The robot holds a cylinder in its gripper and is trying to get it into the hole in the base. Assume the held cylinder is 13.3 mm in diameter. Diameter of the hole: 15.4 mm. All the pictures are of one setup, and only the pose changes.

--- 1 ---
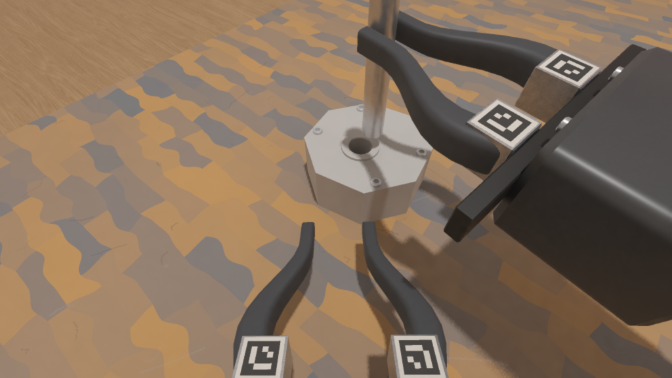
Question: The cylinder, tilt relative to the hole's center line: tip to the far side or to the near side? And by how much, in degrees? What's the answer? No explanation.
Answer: 4° to the far side
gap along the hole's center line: 9.5 mm

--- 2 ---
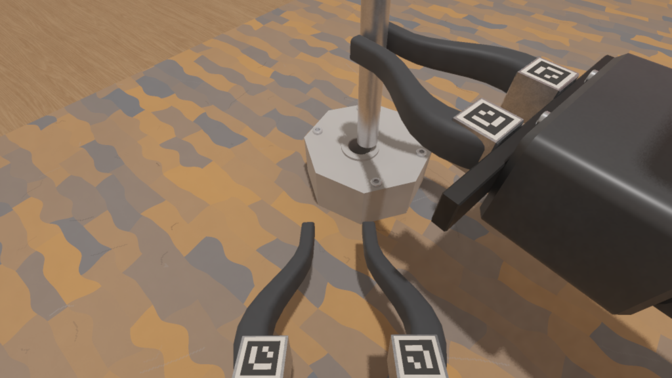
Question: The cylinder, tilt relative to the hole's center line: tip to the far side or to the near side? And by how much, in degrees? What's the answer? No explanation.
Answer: 2° to the near side
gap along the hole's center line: 3.0 mm

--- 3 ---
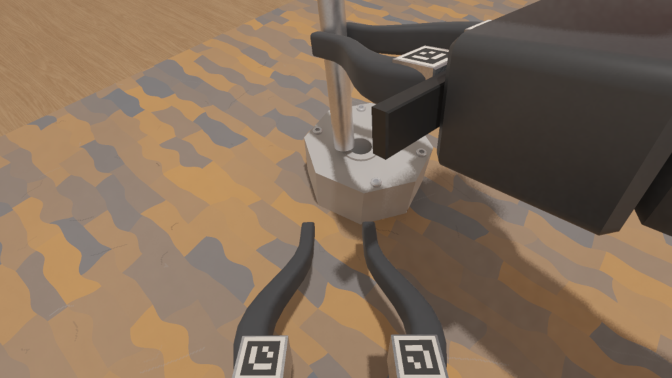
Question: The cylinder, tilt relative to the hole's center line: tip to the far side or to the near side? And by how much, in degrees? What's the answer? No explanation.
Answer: 12° to the near side
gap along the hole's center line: 1.4 mm

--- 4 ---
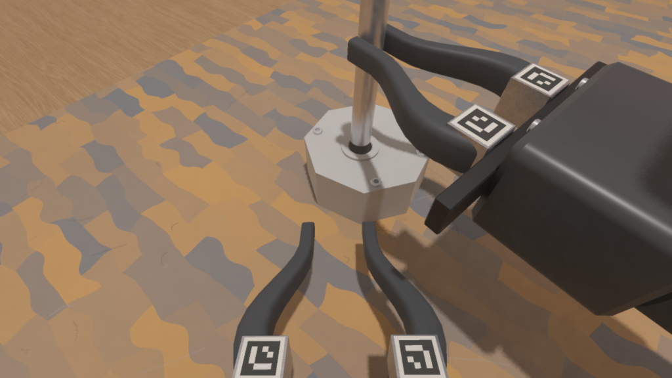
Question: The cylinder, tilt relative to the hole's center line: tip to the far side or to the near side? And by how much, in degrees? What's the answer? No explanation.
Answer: 0°
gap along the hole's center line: 1.8 mm

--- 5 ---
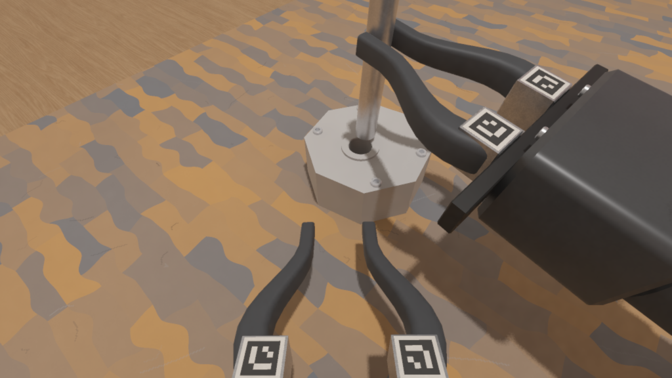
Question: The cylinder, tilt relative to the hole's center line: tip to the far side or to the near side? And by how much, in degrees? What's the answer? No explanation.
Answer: 1° to the far side
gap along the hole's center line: 3.0 mm
